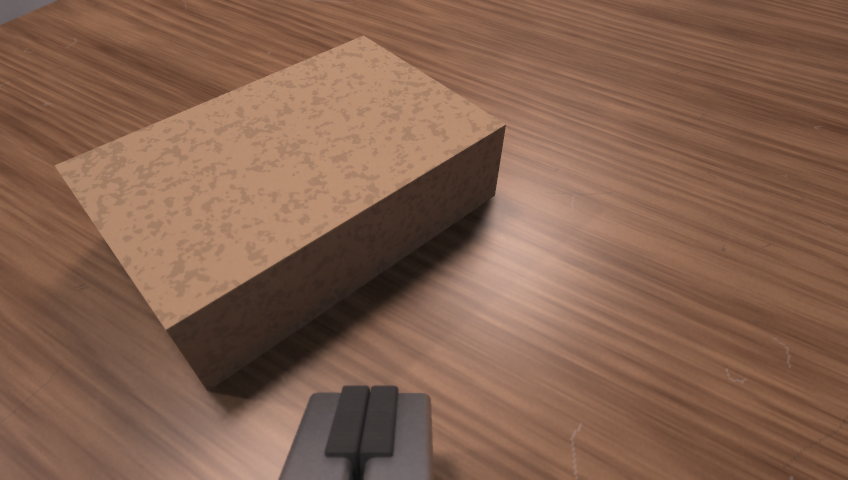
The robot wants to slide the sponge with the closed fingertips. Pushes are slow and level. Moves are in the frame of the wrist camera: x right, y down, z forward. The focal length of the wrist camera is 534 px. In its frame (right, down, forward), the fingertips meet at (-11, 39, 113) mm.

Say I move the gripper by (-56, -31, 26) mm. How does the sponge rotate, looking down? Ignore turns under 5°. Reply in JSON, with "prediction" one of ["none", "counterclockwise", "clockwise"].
{"prediction": "clockwise"}

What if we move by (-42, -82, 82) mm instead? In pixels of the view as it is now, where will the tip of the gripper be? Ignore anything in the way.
(279, 121)

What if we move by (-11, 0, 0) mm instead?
(319, 423)

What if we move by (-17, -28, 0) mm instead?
(291, 293)

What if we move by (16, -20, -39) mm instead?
(456, 375)
